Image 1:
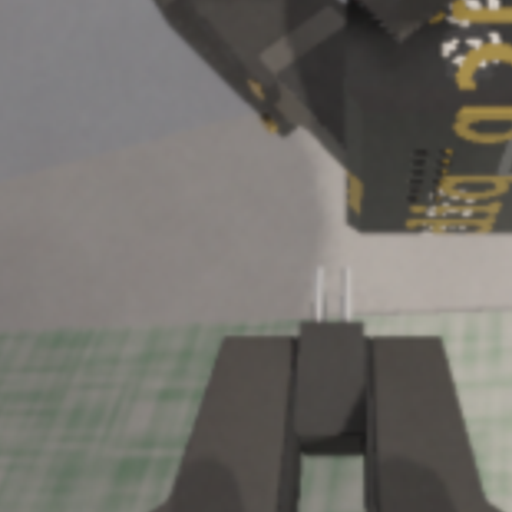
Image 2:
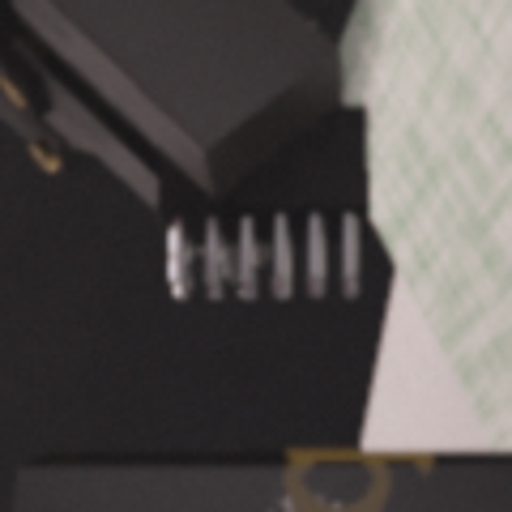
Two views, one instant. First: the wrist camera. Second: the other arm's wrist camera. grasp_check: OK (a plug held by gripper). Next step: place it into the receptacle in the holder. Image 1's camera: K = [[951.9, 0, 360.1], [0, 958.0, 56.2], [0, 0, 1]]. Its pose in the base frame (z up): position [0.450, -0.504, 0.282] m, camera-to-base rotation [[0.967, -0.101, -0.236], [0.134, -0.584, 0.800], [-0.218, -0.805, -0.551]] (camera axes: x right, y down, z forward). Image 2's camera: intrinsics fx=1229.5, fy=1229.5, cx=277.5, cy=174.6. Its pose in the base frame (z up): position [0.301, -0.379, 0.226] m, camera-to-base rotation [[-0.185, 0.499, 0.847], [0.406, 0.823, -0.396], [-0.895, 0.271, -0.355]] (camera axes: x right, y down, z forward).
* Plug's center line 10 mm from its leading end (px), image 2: (266, 203)
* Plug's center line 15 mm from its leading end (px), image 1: (332, 404)
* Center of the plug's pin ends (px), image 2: (264, 287)
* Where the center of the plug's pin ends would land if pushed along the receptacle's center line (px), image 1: (335, 176)
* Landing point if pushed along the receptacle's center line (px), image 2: (259, 437)
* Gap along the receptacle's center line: 15.9 mm
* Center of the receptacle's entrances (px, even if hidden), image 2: (274, 483)
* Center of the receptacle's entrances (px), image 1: (428, 177)
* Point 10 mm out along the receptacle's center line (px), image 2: (276, 392)
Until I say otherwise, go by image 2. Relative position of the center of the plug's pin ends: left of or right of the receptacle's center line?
Left
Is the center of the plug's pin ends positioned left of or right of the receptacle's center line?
Left
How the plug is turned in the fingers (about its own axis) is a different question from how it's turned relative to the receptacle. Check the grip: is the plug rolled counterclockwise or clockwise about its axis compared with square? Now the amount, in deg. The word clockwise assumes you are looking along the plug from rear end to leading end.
0°
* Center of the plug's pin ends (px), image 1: (334, 287)
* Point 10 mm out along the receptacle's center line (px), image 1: (431, 245)
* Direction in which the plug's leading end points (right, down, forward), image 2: [-0.02, 0.84, -0.54]
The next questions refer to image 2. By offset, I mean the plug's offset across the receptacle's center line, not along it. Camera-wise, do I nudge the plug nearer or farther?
farther
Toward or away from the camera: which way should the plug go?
Away from the camera
